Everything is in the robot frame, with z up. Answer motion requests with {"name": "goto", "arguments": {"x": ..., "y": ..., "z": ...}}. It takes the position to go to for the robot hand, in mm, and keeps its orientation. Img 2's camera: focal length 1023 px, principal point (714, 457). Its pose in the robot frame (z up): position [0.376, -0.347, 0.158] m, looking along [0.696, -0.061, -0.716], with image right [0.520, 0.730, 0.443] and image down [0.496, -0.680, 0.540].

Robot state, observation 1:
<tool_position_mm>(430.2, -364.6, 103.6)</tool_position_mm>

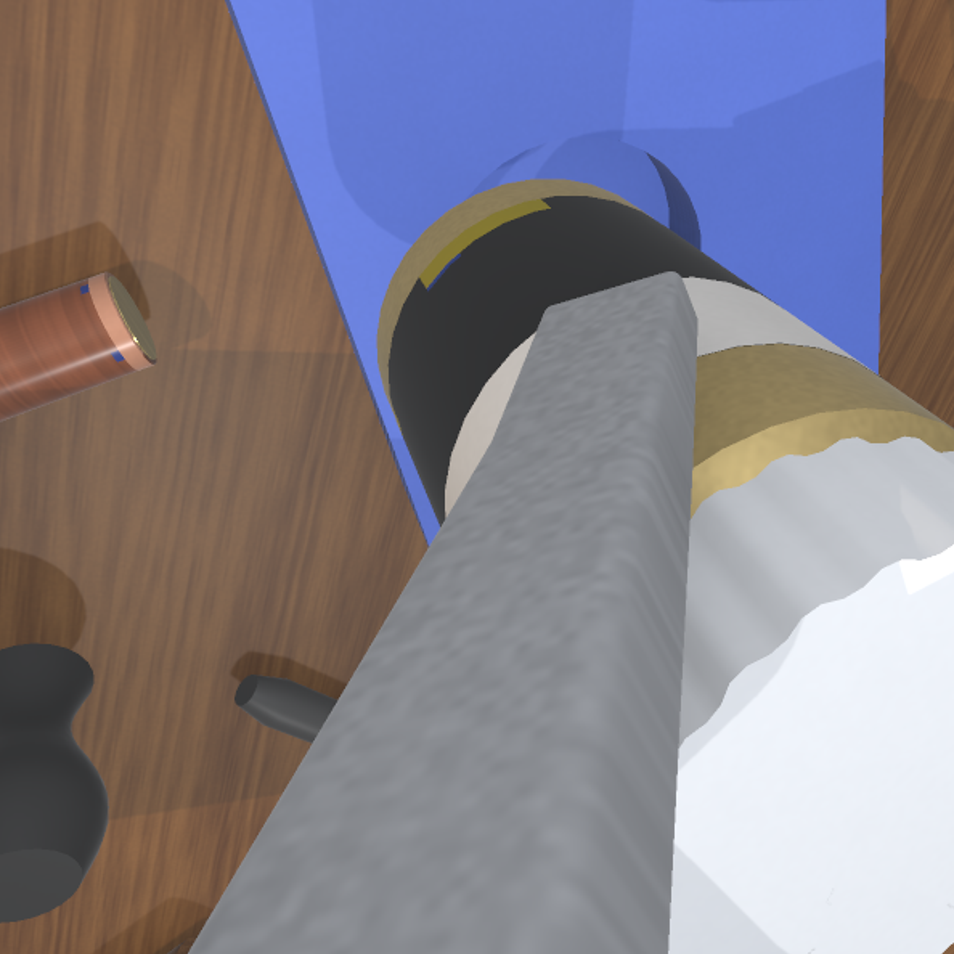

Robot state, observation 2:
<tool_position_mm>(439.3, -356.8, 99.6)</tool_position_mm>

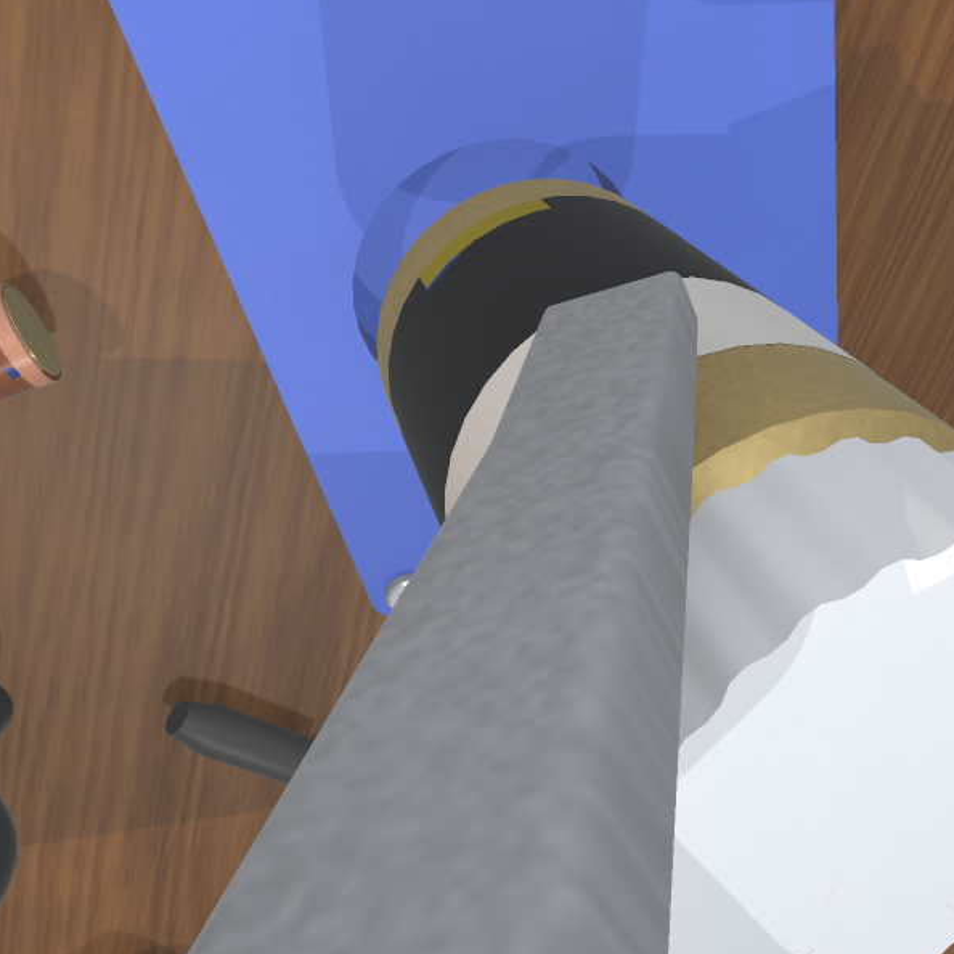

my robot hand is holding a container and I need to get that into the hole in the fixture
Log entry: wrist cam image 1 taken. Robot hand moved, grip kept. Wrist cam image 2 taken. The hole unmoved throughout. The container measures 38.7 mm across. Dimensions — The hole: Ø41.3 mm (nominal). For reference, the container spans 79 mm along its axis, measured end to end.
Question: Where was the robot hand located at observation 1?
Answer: (430.2, -364.6, 103.6)

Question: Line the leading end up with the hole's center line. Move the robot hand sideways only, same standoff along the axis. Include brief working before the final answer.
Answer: Now at (439.3, -356.8, 99.6)
Move by (4.6, -0.7, 0.0)
x: 439.3 + 4.6 = 443.9
y: -356.8 - 0.7 = -357.5
z: 99.6 + 0.0 = 99.6
=> {"name": "goto", "arguments": {"x": 443.9, "y": -357.5, "z": 99.6}}
